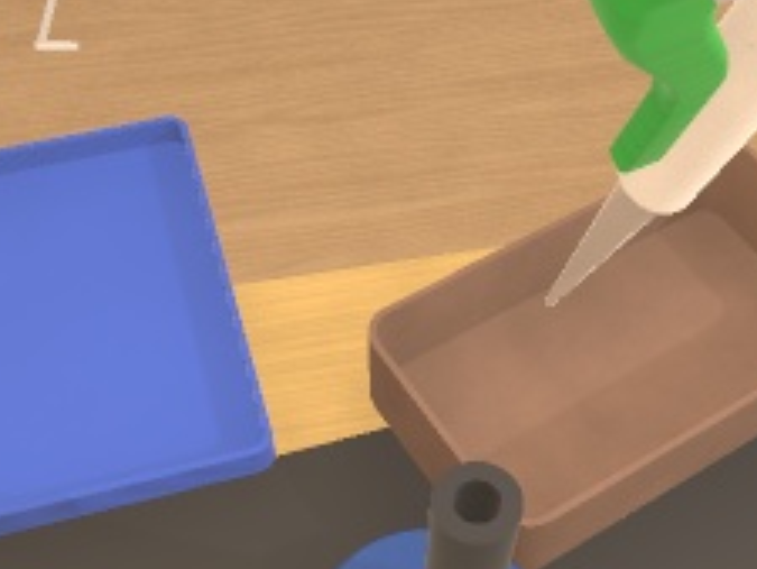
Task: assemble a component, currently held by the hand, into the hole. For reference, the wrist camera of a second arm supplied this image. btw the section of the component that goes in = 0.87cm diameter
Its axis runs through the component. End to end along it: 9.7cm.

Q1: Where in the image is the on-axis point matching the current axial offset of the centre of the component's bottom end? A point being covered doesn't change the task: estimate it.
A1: [502, 335]
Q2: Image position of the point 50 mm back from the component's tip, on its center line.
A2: [682, 144]
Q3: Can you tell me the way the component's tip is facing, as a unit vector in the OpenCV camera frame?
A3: [-0.27, 0.27, 0.92]
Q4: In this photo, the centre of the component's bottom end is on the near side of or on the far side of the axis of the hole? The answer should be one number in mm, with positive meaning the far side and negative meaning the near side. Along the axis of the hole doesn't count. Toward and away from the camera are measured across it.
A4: +9
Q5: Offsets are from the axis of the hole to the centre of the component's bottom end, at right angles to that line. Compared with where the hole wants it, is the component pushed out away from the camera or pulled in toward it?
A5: Pushed out
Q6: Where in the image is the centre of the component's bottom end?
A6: [548, 302]
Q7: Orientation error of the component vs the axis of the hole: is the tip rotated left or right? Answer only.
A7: Left
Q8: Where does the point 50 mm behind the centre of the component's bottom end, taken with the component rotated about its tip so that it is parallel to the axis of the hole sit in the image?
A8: [594, 84]
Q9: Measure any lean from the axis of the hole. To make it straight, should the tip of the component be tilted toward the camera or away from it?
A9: The tip should be tilted 8° toward the camera.
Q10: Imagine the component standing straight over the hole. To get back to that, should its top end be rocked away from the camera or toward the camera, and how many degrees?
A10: Away from the camera, 8 degrees.
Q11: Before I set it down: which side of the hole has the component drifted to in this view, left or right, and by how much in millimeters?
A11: Right, 7 millimeters
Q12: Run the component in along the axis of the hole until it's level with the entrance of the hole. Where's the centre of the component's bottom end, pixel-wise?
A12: [513, 474]
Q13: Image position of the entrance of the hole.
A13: [477, 501]
